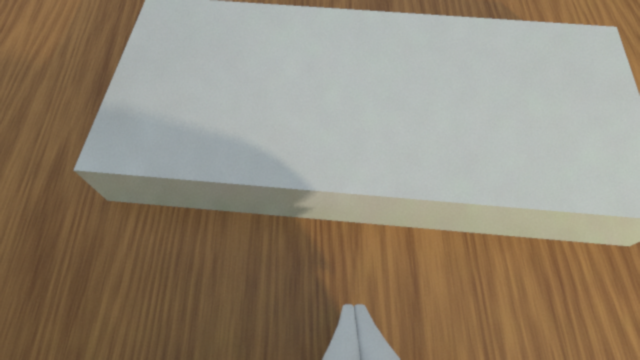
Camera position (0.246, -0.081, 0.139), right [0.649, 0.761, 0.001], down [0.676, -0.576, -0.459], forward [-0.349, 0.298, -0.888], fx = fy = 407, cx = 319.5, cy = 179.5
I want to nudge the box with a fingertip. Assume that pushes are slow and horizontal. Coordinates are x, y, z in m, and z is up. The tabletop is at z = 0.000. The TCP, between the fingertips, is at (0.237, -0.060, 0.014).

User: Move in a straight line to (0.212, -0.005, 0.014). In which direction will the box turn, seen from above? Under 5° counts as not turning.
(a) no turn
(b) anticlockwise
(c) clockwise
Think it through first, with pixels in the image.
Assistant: The push goes from (353, 311) to (420, 153).
In the image, it goes mostly up.
The center of mass is at (369, 111).
The push's line passes right of the center of mass.
Pushing up, right of the center of mass, turns it counterclockwise.
Answer: b
